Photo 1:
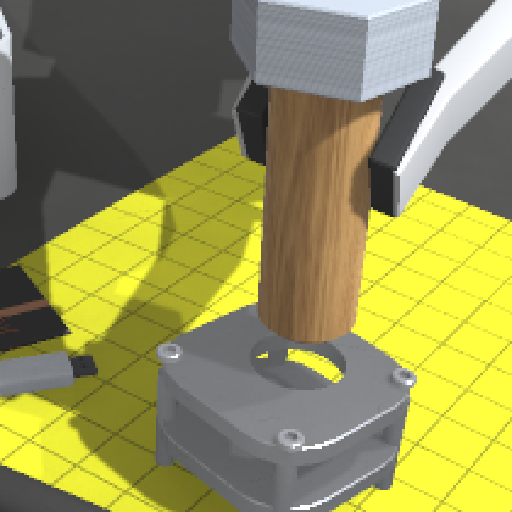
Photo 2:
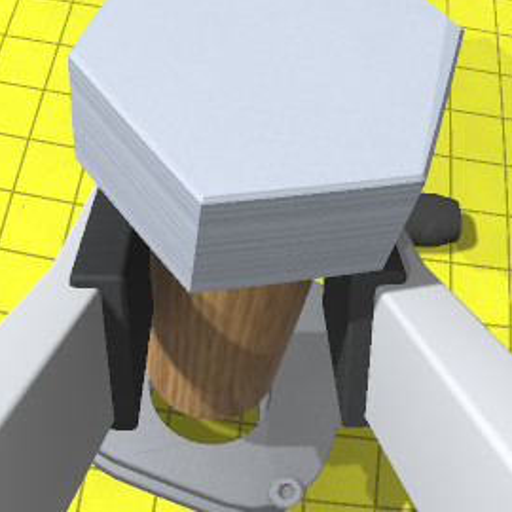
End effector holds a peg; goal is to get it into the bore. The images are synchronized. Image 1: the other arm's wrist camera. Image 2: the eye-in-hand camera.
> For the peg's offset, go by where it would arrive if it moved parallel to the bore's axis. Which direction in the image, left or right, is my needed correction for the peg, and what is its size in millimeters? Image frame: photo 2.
Right, 1.0 mm
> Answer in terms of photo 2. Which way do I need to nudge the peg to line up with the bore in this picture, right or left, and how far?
Right, 1.0 mm
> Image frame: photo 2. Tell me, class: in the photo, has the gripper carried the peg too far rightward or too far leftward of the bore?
It has carried it too far leftward.
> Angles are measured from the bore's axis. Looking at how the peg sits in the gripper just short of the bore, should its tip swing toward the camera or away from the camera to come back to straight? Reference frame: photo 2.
Its tip should swing 4° away from the camera.
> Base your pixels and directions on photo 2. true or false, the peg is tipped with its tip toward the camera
true
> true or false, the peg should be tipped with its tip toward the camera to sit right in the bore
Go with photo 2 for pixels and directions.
false
